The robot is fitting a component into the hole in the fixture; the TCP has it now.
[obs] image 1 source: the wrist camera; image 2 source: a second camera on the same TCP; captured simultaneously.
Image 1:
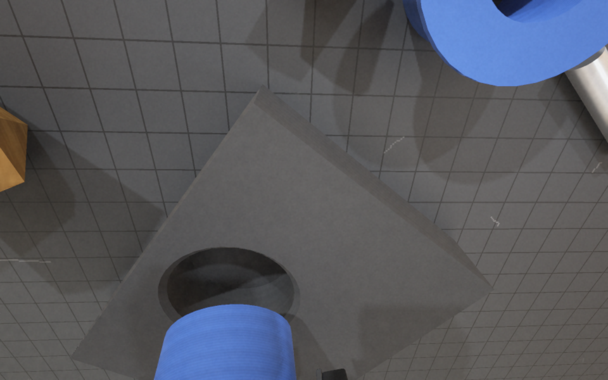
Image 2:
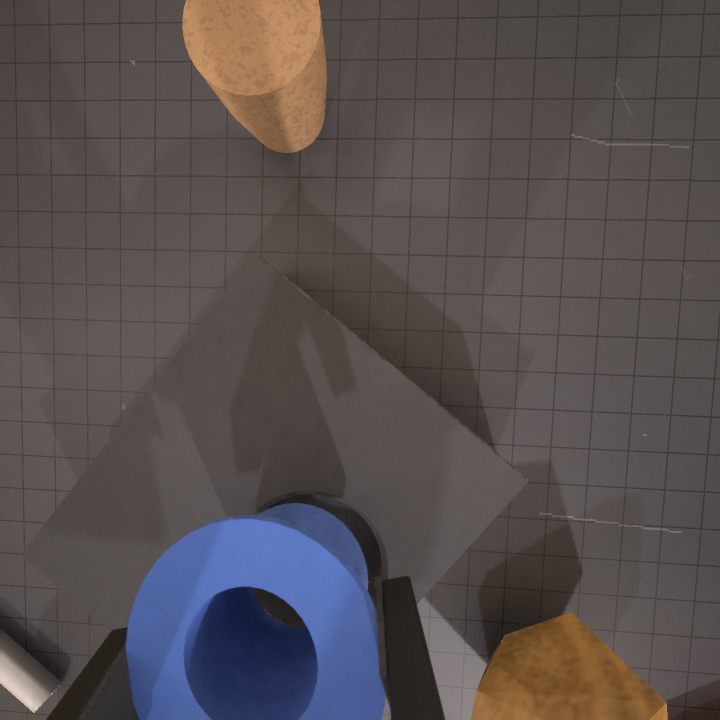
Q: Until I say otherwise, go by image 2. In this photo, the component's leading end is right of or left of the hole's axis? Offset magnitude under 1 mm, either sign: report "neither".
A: Left

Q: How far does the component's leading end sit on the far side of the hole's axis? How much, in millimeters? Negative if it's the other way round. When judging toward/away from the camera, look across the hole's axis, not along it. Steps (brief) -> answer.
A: Image 2: leading end at (297, 575), hole at (310, 567)
Image 1: leading end at (230, 340), hole at (231, 300)
Let g be the gap along the axis, d the offset away from image 2's camera, and s the offset to the right in image 2
s ≈ -2.5 mm
In image 2 it looks 2.7 mm out along the axis: 0.58 g + 0.81 d + 0.01 s = 2.7
In image 1 it looks 11.0 mm out along the axis: 0.78 g - 0.63 d - 0.03 s = 11.0
Solving: g = 10.6 mm, d = -4.2 mm
Final answer: -4.2

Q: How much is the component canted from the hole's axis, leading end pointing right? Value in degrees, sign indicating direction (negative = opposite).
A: 7

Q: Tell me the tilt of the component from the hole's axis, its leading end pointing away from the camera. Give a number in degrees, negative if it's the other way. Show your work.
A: If it were straight, the component would be seen about 37° from end-on
It's seen about 33° from end-on
Its tail end leans 37 - 33 = 4° towards the camera, so its leading end points away from the camera
Final answer: 4
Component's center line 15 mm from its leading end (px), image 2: (275, 614)
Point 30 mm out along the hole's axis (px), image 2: (280, 663)
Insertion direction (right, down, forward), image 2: [0.05, -0.05, 1.00]
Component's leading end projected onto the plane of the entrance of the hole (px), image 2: (306, 551)
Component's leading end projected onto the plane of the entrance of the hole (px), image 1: (236, 310)
